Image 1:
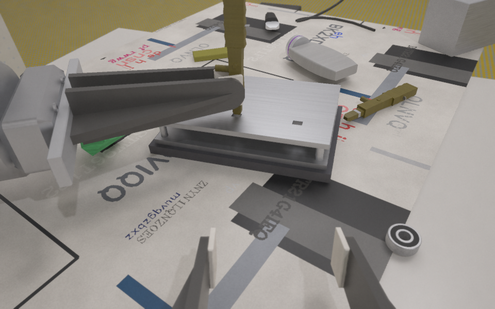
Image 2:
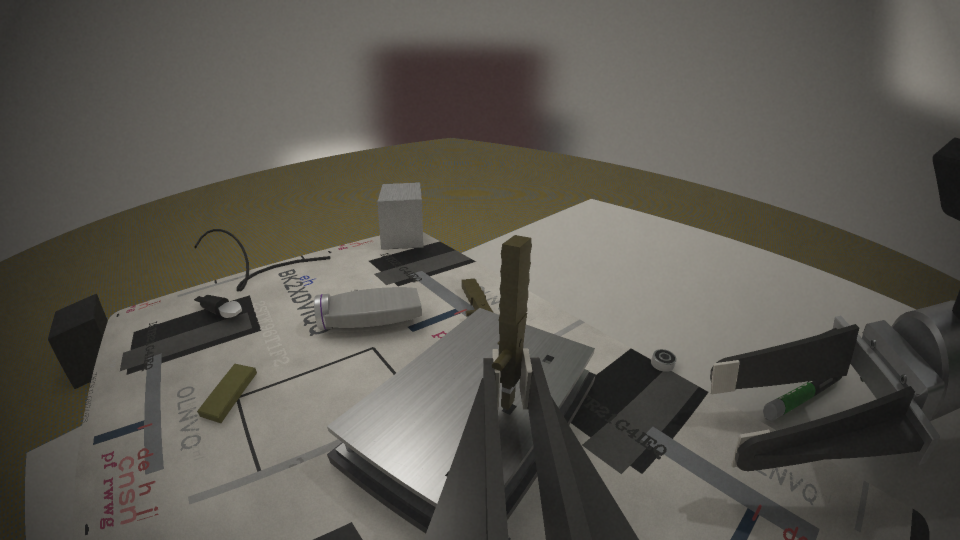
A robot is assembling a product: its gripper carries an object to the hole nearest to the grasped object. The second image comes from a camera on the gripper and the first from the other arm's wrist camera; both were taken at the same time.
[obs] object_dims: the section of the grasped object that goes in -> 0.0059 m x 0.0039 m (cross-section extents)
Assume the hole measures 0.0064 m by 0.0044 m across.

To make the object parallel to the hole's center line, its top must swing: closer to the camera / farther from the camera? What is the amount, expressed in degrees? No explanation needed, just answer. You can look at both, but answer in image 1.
Closer, 1°

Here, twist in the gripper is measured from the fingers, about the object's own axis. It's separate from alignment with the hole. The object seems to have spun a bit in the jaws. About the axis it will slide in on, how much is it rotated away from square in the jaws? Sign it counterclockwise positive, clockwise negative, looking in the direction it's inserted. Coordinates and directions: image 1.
-28°

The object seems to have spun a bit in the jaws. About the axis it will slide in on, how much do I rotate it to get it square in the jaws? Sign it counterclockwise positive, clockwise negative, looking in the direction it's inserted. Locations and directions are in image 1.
28°

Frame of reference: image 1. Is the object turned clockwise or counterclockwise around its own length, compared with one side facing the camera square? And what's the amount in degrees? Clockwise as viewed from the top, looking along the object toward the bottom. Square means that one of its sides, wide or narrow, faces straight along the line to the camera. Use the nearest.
Can't tell exactly from this view: somewhere between 45° clockwise and 4° counterclockwise. A closer look or another angle would help.

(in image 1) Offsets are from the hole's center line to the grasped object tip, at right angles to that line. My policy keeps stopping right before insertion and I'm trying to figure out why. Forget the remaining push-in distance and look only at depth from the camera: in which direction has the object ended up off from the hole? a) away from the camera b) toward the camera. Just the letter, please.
a

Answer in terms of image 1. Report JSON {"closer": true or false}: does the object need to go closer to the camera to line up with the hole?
{"closer": true}

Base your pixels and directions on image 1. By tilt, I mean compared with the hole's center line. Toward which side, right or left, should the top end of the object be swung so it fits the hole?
left

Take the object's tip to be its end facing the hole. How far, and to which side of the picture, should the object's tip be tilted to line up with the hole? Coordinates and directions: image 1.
2° to the right

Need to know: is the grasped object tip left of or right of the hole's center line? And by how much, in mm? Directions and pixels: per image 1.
Right, 0.7 mm
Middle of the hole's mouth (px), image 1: (236, 115)
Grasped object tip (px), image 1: (237, 113)
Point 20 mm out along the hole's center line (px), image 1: (234, 88)
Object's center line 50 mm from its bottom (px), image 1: (235, 39)
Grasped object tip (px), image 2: (507, 406)
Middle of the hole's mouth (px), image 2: (509, 408)
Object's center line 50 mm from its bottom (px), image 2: (513, 307)
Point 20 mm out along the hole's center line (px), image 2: (512, 375)
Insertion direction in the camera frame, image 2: [-0.02, 0.90, 0.44]
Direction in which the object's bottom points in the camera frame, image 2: [-0.01, 0.91, 0.41]
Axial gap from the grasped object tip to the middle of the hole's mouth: 0.5 mm
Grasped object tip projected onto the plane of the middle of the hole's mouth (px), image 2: (507, 407)
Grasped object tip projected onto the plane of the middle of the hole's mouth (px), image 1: (237, 114)
